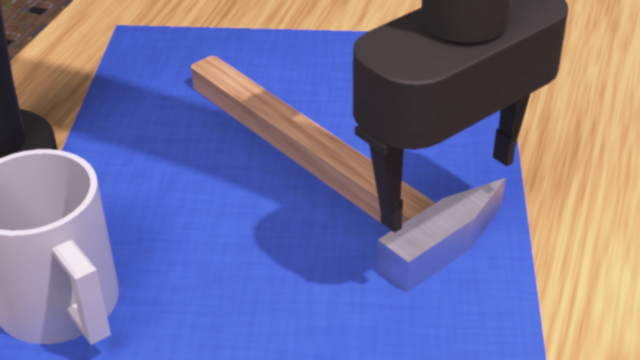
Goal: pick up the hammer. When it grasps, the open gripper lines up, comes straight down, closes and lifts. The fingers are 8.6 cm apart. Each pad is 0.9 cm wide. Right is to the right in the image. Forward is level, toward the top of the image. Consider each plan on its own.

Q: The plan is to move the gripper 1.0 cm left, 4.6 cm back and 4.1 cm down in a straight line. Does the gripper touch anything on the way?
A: No.

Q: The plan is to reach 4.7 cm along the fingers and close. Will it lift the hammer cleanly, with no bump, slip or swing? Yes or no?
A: No

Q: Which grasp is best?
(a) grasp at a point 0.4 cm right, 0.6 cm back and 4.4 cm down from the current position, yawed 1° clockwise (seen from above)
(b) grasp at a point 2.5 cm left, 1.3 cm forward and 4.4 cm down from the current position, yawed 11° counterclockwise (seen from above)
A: (b)

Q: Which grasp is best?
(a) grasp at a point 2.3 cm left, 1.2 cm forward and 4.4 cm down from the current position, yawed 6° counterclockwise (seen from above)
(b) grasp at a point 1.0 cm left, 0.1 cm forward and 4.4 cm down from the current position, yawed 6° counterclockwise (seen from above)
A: (a)

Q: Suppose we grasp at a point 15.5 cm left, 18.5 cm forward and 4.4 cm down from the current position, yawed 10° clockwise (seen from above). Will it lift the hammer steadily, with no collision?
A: No

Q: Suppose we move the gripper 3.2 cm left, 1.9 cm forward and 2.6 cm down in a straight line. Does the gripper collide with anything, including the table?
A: No

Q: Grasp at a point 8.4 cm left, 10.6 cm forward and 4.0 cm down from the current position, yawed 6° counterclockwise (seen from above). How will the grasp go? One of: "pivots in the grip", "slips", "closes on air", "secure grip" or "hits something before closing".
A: pivots in the grip

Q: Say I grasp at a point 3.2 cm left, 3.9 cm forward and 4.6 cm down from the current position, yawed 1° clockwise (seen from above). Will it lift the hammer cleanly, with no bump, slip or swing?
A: Yes
